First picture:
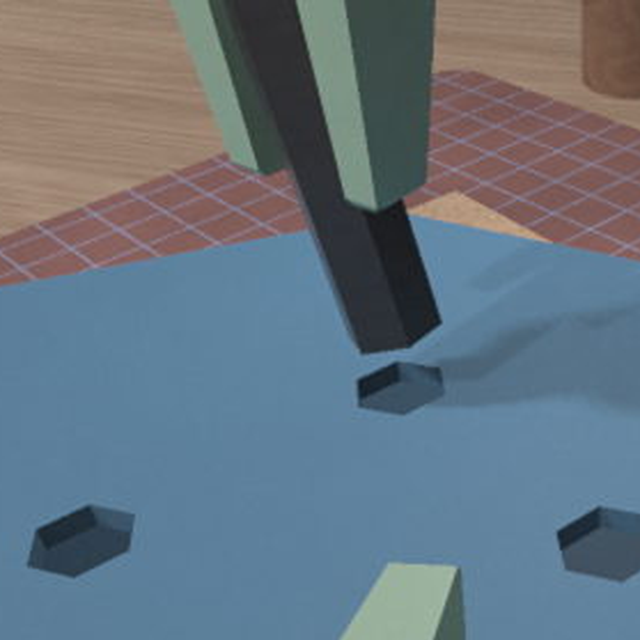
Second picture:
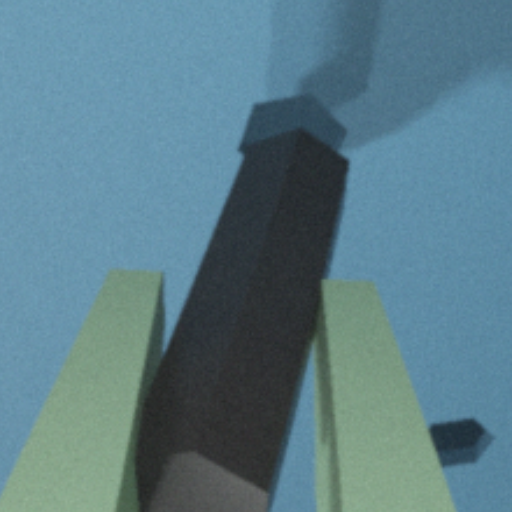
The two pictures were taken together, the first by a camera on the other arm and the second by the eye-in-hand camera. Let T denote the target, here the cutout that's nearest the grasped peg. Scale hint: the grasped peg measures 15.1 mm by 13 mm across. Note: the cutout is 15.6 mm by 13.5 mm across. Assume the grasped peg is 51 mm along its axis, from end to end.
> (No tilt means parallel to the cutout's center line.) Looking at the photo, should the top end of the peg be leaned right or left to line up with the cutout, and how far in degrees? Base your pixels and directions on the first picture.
Right, 8°
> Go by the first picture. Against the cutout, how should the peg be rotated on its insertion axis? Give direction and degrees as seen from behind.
Clockwise 15°
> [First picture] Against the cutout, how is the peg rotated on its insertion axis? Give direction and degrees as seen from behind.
Anticlockwise 15°
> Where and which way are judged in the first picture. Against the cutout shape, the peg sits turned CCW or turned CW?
CCW
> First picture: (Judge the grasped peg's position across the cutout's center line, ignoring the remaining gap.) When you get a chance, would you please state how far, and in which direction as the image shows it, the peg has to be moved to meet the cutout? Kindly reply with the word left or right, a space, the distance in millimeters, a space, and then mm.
left 0.9 mm
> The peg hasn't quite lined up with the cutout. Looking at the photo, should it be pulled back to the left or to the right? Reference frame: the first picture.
It should be pulled back to the left.
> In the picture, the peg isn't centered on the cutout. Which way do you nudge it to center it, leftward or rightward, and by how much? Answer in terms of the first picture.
Leftward, 0.9 mm
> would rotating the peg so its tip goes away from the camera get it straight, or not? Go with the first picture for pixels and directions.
yes
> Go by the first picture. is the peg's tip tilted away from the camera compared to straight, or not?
no
